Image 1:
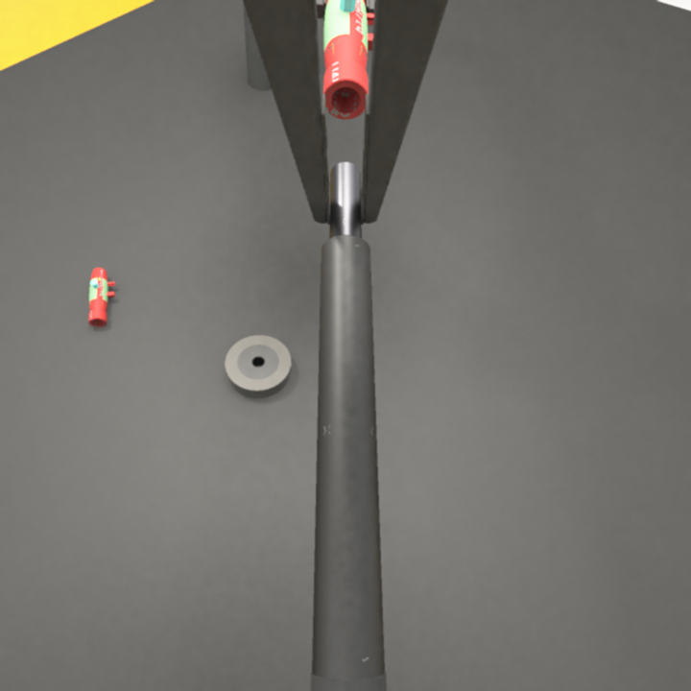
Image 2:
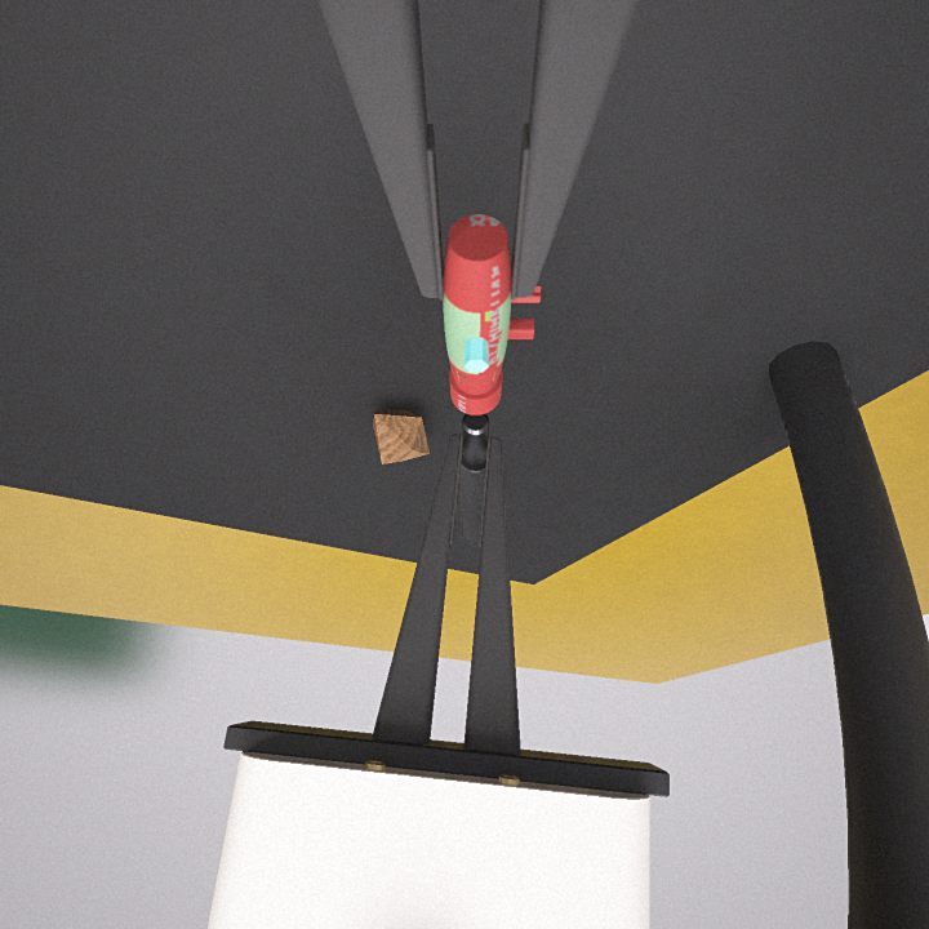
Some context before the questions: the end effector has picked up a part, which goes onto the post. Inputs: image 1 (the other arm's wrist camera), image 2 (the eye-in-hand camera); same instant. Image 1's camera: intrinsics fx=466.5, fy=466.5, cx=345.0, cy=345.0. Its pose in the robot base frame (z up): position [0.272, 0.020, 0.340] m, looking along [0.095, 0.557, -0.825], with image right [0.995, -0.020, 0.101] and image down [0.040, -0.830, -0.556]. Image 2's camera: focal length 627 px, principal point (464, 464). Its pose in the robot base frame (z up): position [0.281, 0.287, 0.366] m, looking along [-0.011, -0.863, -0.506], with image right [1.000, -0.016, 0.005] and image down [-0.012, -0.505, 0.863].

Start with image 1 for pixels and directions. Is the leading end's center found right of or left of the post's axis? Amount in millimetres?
0 mm
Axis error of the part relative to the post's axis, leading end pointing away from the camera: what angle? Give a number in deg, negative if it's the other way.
0
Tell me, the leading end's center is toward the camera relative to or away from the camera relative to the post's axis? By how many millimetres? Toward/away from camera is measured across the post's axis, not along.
4 mm toward
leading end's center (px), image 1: (345, 100)
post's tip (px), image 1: (345, 171)
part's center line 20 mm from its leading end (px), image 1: (345, 57)
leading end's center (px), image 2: (475, 392)
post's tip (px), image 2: (475, 420)
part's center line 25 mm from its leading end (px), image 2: (476, 338)
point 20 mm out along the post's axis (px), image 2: (475, 388)
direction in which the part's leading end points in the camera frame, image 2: [0.01, 0.38, 0.92]
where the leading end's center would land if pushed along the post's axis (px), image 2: (475, 432)
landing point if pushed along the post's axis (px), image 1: (346, 161)
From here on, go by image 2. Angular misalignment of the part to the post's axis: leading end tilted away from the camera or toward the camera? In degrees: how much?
0 degrees
